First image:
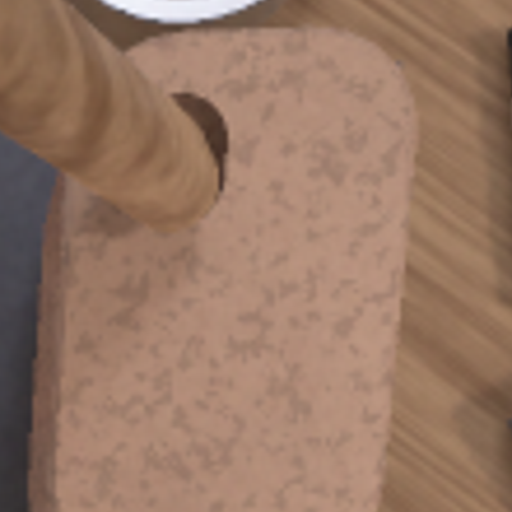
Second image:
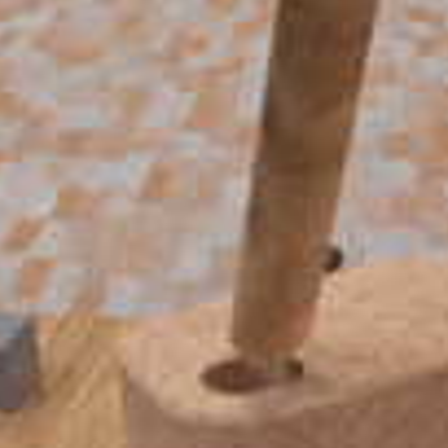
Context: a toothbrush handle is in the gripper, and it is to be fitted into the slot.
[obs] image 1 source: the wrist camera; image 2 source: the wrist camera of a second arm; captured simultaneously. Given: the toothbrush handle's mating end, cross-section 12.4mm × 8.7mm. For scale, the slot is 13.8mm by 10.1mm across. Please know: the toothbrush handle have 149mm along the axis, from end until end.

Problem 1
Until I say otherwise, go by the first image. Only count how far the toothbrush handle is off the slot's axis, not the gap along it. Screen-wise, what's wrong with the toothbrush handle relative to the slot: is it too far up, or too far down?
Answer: It's too far down on the screen.
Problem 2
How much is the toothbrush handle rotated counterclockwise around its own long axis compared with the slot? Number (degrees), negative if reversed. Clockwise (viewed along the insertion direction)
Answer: +27
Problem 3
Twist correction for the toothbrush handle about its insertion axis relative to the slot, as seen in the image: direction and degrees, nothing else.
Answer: clockwise 27°
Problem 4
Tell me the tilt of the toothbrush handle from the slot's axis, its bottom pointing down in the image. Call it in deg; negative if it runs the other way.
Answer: +1
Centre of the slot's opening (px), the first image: (175, 161)
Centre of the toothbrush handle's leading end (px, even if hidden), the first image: (178, 180)
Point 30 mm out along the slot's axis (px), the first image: (222, 82)
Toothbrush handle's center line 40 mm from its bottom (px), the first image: (50, 80)
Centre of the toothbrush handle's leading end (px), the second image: (267, 351)
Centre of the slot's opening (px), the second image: (252, 372)
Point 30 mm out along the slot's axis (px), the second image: (241, 153)
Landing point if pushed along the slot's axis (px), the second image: (267, 368)
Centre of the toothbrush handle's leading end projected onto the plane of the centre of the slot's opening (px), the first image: (175, 185)
